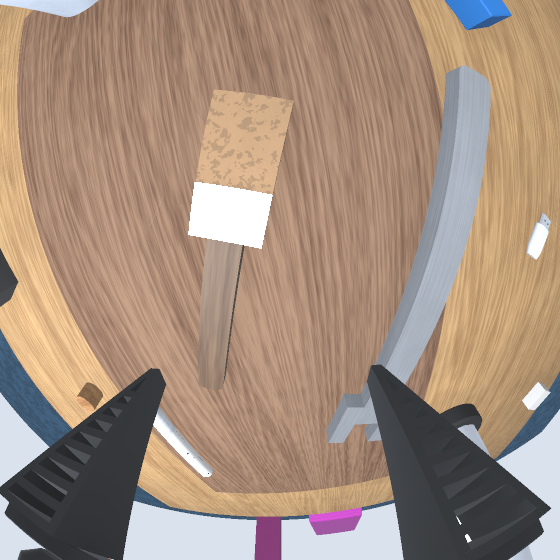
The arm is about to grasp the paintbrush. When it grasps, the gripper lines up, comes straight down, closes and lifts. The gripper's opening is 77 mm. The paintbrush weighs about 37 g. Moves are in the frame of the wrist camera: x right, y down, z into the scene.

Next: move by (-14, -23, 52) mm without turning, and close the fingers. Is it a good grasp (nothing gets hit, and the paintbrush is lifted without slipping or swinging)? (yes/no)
yes

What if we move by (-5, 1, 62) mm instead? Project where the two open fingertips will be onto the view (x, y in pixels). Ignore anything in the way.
(199, 341) and (326, 338)

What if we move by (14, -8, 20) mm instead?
(209, 347) and (384, 339)
